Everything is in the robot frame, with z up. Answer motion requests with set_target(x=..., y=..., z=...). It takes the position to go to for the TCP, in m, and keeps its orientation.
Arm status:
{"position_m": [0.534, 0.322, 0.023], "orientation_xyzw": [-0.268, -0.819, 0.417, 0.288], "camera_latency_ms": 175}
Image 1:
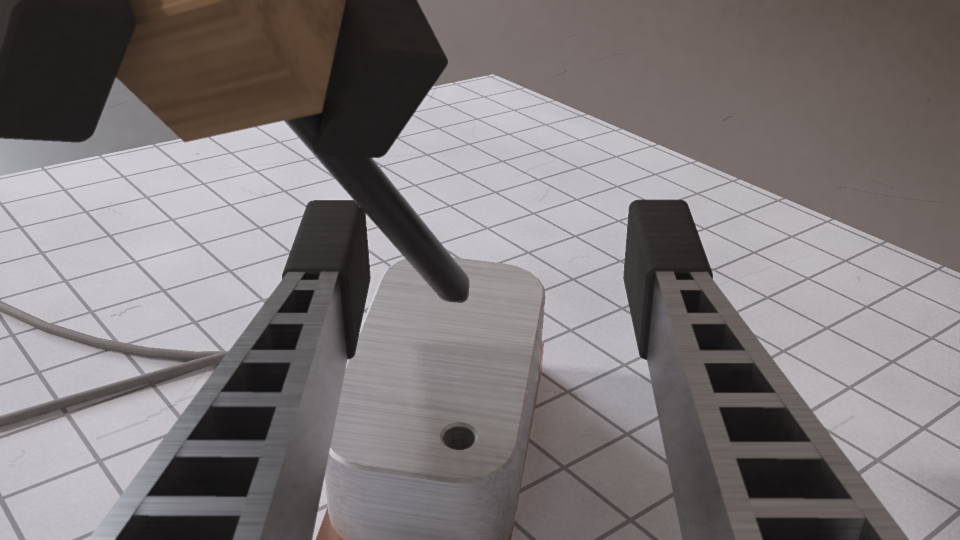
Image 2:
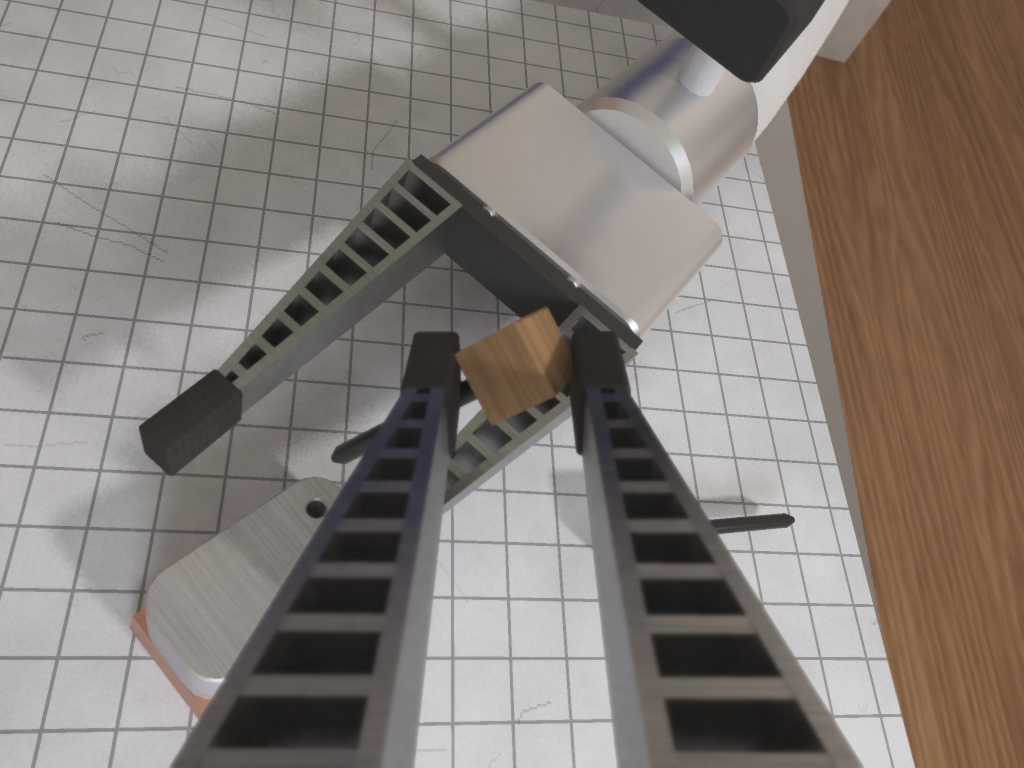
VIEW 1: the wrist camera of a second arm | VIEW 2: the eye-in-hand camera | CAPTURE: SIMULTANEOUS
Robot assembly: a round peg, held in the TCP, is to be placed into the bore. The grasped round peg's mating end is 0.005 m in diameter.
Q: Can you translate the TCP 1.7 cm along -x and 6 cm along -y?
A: set_target(x=0.517, y=0.262, z=0.023)
